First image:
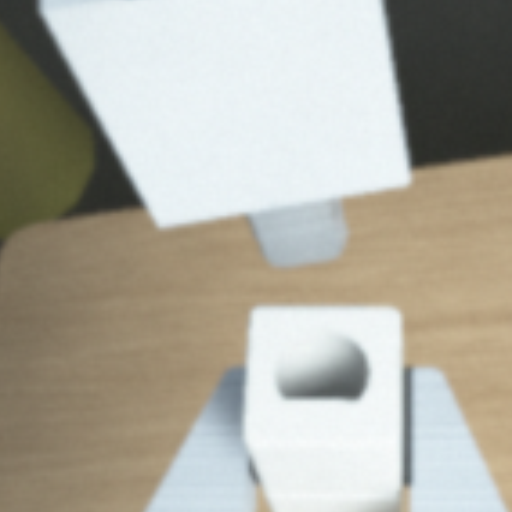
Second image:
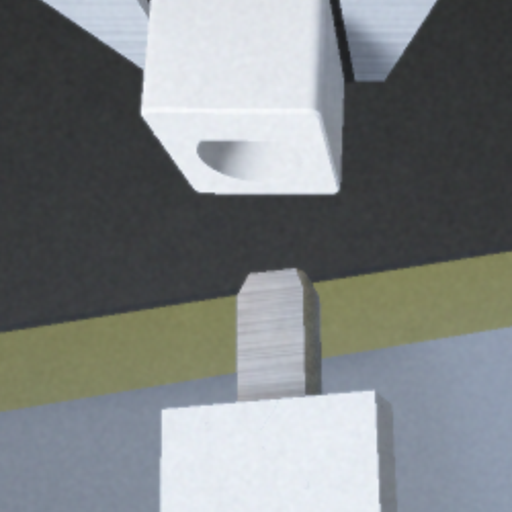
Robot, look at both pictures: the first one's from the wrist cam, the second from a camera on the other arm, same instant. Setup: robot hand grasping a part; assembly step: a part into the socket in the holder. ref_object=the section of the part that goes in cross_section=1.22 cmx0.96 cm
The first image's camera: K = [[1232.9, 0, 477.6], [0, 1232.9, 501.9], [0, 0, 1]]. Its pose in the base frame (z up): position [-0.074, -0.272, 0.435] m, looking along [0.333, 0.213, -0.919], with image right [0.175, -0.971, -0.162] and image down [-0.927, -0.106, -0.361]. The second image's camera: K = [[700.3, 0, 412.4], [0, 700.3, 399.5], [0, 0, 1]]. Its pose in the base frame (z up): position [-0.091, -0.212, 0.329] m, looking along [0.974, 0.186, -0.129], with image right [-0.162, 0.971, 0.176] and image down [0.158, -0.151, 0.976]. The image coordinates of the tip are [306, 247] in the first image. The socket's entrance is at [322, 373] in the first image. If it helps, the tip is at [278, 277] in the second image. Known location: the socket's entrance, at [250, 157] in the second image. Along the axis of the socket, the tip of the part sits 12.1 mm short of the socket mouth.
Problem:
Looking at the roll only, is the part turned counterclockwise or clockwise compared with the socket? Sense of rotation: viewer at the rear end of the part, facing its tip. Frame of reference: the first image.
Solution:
Counterclockwise
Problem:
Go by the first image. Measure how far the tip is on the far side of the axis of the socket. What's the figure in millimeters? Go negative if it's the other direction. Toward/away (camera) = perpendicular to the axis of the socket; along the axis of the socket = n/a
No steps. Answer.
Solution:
+13.4
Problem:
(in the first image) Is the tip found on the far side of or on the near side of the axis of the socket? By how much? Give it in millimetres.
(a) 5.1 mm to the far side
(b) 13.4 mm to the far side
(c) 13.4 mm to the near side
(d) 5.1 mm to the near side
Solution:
b
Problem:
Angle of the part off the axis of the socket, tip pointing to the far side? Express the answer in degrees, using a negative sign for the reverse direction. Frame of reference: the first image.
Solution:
+1
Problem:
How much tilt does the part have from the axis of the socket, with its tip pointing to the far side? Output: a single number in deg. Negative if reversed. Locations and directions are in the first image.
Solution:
+1
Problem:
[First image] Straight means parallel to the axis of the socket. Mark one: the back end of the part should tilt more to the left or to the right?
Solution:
right
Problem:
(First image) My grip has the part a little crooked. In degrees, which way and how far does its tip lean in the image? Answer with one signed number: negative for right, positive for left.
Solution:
-4°
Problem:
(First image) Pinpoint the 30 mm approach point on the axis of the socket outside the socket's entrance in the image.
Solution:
[300, 266]
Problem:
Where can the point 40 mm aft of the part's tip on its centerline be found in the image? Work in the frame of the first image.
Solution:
[244, 61]
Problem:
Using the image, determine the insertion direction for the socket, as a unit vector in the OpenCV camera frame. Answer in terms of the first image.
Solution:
[-0.03, 0.33, 0.94]
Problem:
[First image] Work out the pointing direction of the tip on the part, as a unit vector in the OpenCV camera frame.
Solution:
[0.04, 0.31, 0.95]
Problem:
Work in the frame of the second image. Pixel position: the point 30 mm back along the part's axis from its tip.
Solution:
[281, 476]
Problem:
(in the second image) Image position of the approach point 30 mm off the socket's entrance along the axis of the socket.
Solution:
[237, 376]
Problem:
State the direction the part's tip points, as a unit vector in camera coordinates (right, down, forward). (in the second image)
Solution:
[-0.05, -0.98, 0.19]
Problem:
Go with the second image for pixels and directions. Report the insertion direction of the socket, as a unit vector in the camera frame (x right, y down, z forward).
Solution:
[0.02, -0.99, 0.16]
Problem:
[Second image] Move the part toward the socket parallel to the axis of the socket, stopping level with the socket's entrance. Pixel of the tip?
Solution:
[282, 201]
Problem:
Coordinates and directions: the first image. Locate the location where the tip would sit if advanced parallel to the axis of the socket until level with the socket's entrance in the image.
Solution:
[315, 291]
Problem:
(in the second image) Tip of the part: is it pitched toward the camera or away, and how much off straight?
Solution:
Away, 3°
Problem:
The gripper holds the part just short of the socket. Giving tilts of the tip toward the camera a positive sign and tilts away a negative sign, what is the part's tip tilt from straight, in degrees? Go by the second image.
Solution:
-3°
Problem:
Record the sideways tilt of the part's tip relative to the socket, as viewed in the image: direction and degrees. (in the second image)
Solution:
Left, 3°
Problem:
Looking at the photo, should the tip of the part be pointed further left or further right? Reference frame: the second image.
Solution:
It should be pointed further right.
